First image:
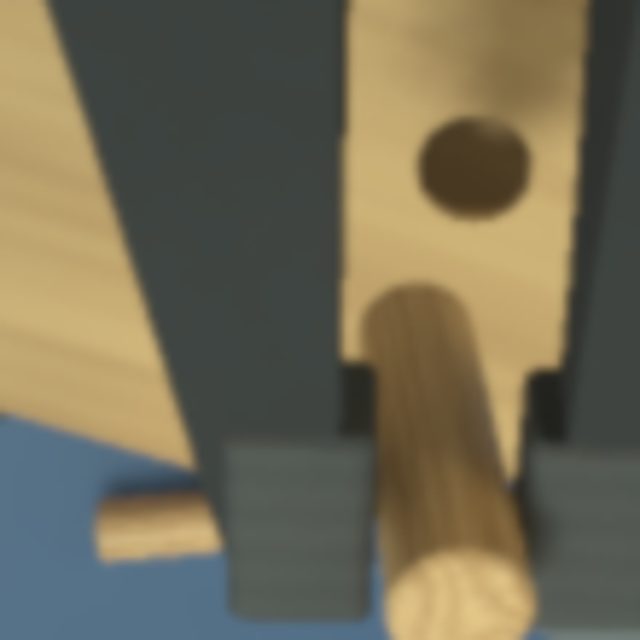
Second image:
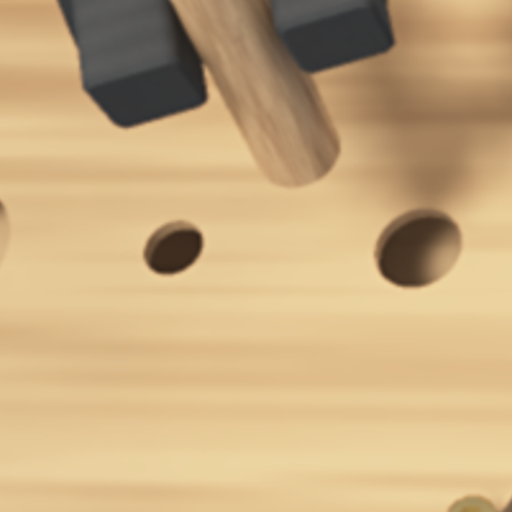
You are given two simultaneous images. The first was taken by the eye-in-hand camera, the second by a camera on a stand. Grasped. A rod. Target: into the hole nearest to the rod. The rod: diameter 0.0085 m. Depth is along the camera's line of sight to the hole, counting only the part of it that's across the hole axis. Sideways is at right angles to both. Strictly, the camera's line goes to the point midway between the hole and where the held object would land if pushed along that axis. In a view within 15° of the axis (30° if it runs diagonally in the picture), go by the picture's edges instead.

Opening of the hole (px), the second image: (418, 247)
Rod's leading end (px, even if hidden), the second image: (299, 153)
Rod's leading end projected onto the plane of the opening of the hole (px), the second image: (376, 275)
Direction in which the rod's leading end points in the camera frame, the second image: [0.08, 0.53, 0.85]
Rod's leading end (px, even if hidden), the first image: (415, 330)
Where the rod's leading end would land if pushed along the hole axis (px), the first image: (413, 188)
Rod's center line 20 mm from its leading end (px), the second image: (243, 36)
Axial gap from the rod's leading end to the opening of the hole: 25.9 mm
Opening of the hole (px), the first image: (474, 169)
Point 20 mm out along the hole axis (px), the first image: (484, 273)
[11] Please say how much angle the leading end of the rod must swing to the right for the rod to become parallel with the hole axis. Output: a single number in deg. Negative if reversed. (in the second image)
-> 4
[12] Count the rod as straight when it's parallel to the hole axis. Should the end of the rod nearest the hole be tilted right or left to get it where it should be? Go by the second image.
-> right
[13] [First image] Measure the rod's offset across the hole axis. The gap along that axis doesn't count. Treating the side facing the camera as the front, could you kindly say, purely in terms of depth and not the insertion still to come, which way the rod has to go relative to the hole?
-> Toward the front
